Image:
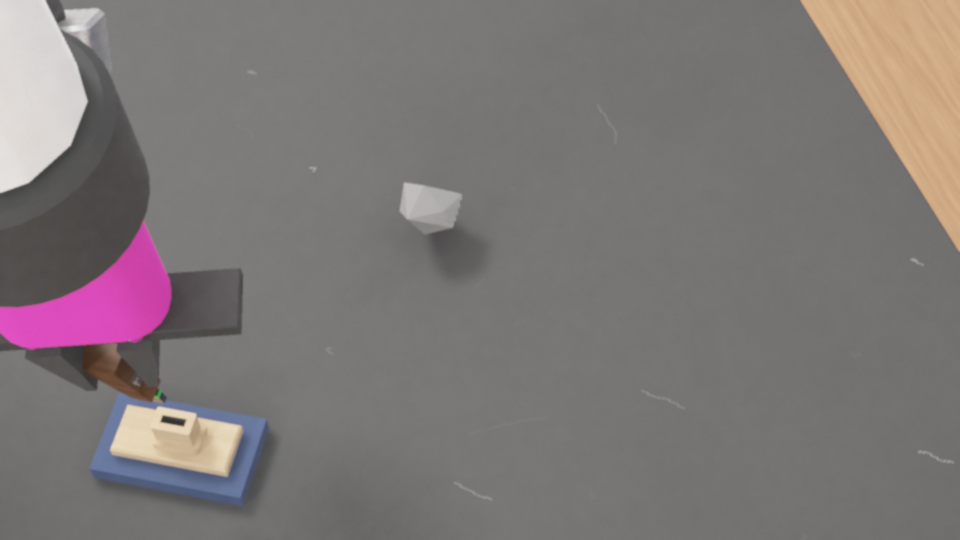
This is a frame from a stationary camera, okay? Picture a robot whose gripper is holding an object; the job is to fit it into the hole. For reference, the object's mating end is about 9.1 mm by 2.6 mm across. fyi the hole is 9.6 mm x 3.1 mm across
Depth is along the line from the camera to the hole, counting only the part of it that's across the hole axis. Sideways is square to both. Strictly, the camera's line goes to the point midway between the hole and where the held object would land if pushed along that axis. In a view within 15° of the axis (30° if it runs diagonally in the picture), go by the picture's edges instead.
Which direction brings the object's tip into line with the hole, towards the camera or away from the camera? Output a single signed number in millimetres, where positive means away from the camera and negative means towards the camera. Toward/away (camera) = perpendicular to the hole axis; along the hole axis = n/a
3.6

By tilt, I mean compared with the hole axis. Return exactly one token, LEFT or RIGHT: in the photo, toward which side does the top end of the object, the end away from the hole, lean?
LEFT

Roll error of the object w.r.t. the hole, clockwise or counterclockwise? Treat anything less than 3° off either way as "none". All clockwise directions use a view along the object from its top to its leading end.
clockwise

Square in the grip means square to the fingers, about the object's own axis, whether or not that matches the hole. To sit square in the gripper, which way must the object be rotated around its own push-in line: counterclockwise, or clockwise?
It must be rotated counterclockwise, by 21 degrees.

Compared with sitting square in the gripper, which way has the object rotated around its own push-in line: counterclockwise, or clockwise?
It has rotated clockwise, by 21 degrees.

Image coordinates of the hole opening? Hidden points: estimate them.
x=173, y=420

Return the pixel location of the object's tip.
x=155, y=398

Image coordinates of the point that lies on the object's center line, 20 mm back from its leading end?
x=132, y=377

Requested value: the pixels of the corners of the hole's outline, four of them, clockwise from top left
x=162, y=415, x=186, y=419, x=183, y=426, x=160, y=422

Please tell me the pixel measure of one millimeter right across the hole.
2.7

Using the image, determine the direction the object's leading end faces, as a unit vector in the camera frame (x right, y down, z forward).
[0.24, 0.45, 0.86]

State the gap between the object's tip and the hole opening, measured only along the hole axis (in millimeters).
25.6

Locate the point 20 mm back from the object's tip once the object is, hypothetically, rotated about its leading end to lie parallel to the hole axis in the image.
x=144, y=371

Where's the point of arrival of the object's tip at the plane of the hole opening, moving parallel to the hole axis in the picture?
x=169, y=431

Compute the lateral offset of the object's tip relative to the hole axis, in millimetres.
4.6
